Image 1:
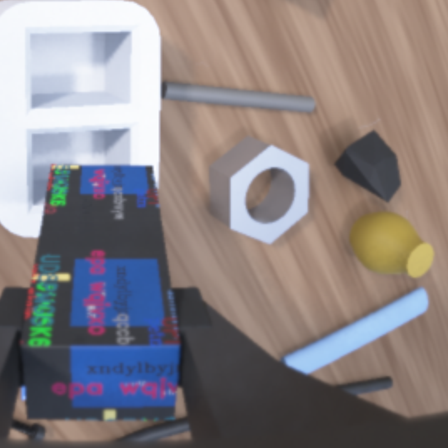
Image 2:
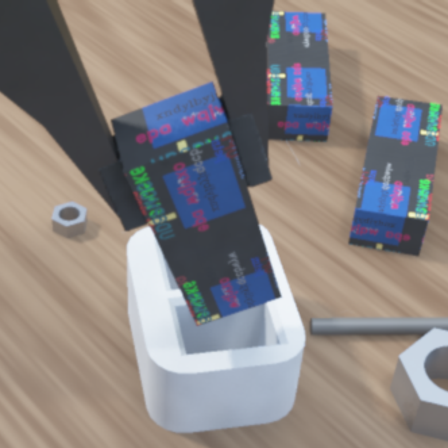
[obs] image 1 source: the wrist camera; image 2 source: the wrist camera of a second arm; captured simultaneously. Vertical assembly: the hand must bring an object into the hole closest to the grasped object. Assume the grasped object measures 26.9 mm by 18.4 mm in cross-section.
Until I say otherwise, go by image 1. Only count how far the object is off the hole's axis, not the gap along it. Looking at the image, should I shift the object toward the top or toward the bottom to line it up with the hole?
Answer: Shift it toward the top of the image.
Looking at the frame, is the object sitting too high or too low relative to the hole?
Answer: Too low
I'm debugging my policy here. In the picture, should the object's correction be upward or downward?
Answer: Upward
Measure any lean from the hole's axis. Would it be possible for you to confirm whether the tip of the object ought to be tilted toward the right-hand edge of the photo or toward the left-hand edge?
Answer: It ought to be tilted toward the left-hand edge.
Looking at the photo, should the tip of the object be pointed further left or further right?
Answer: It should be pointed further left.
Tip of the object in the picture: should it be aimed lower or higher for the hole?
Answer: lower
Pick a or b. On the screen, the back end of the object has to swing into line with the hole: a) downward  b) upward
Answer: b
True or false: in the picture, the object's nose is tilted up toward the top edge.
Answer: True
